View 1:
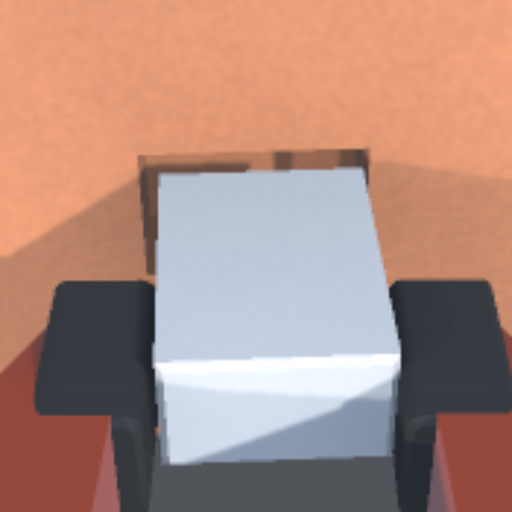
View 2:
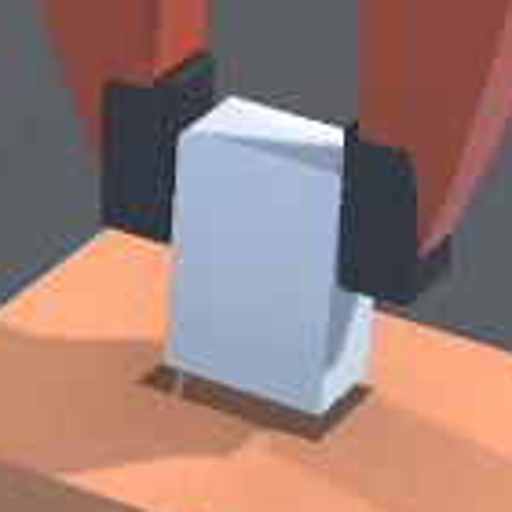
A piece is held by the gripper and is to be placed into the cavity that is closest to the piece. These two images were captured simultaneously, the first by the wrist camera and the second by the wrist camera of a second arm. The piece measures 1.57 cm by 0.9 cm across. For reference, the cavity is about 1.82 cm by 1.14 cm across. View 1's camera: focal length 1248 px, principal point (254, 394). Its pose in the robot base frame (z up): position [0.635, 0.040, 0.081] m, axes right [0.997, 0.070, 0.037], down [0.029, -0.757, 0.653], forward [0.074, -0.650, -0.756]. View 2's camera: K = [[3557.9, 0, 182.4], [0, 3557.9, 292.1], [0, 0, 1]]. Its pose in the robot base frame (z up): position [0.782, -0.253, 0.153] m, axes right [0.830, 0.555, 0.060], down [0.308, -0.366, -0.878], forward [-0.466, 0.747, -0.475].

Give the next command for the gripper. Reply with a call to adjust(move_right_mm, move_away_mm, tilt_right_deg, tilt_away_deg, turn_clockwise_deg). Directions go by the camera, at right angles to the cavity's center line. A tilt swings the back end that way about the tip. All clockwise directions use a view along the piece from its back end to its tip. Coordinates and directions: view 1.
adjust(-0.5, 0.5, 0, 0, 0)
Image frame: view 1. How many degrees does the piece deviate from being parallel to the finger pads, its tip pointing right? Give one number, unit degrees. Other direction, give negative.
-3
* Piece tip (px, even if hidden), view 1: (261, 216)
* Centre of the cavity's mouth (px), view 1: (254, 214)
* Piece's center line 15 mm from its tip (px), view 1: (271, 333)
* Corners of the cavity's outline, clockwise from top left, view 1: (137, 155), (370, 148), (363, 268), (147, 275)
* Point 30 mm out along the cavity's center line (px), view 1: (272, 474)
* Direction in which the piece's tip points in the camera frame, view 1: [-0.04, -0.66, 0.75]
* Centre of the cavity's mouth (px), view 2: (255, 386)
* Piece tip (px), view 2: (263, 373)
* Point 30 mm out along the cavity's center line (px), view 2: (279, 82)
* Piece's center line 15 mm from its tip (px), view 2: (276, 225)
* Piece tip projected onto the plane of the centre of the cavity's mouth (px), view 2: (262, 385)
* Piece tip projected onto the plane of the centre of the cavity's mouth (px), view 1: (260, 208)
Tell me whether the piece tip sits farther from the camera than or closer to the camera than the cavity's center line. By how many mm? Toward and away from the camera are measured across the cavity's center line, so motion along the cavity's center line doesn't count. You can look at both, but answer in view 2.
0.2 mm farther
